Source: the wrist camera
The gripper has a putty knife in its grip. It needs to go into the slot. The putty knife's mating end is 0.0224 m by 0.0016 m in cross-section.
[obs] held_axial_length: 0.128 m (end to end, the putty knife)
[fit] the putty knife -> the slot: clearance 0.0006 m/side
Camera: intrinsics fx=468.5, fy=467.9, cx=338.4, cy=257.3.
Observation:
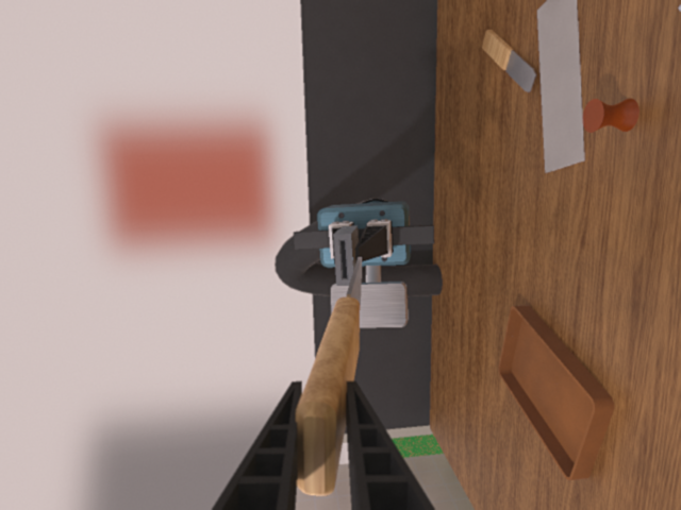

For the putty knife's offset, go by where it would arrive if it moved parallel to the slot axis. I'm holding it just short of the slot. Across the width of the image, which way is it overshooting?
To the right.

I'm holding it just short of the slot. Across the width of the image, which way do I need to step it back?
To the left.

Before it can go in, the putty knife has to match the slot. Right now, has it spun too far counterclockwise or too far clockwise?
clockwise

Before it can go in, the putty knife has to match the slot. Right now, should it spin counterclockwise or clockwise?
counterclockwise

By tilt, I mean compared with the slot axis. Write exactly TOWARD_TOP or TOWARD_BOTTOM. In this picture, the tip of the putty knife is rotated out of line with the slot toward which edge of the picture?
TOWARD_TOP

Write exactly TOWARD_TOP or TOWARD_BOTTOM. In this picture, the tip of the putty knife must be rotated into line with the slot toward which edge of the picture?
TOWARD_BOTTOM

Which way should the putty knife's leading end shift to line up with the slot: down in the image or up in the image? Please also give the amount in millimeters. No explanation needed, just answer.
4.0 mm down

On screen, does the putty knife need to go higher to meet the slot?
No

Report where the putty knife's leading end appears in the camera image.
[360, 276]

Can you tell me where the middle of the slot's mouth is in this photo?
[343, 260]

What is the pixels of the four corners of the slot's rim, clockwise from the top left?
[340, 240], [344, 240], [347, 279], [342, 279]

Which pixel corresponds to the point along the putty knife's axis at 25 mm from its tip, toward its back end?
[356, 293]

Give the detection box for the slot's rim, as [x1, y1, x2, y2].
[340, 240, 347, 279]

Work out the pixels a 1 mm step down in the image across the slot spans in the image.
1.6

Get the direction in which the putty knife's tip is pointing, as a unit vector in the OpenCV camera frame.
[0.12, -0.24, 0.96]

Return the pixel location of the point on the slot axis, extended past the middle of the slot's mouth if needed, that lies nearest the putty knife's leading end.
[328, 283]

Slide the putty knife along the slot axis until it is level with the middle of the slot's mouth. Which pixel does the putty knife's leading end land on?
[369, 254]
